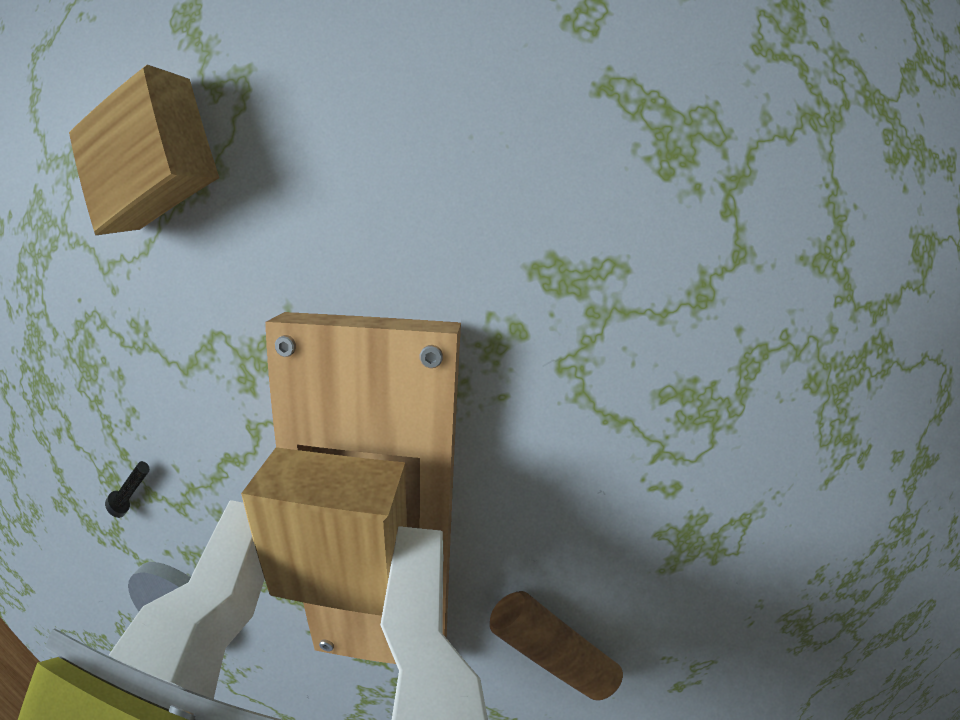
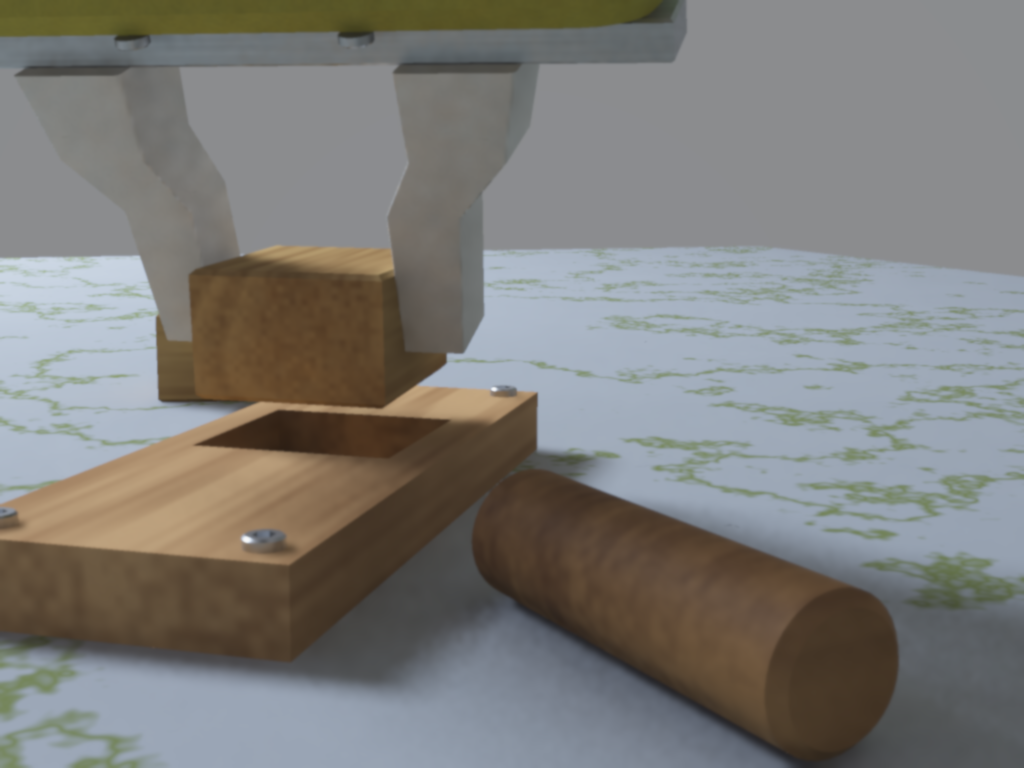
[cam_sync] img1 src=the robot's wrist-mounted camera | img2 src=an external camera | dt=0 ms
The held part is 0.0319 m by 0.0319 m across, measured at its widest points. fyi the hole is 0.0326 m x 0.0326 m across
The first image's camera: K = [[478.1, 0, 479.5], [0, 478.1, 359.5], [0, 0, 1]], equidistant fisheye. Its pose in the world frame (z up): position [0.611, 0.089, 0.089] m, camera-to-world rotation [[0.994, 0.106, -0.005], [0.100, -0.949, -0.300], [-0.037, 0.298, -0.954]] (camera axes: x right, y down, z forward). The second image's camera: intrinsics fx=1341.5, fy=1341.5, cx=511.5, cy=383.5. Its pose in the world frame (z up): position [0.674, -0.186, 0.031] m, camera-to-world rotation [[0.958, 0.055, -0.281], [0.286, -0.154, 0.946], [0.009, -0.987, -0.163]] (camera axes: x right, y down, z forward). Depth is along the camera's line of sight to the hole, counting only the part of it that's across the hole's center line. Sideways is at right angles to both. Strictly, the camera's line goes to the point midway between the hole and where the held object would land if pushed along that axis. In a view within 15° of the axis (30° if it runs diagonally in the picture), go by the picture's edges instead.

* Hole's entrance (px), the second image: [328, 431]
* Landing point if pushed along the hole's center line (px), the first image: [352, 490]
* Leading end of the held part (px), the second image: [327, 382]
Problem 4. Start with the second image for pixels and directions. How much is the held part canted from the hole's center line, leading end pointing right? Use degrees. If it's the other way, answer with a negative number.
1
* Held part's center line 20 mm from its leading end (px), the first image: [320, 561]
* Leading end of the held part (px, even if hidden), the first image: [344, 506]
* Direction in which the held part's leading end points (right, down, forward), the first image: [0.04, -0.36, 0.93]
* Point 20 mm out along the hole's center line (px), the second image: [327, 311]
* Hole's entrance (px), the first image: [359, 504]
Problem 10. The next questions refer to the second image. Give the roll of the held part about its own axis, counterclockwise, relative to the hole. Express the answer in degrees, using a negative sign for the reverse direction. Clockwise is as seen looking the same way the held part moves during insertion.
0
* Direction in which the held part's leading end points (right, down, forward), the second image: [0.01, 0.97, 0.22]
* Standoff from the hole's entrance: 7 mm
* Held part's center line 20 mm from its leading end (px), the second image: [323, 264]
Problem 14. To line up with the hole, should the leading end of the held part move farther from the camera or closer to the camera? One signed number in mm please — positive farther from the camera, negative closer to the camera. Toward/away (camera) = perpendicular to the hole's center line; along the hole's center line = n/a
-5
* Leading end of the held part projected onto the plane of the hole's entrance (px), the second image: [328, 426]
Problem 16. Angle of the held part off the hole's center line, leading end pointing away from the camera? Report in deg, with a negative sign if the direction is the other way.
3
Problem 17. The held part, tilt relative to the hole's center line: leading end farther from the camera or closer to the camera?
Farther
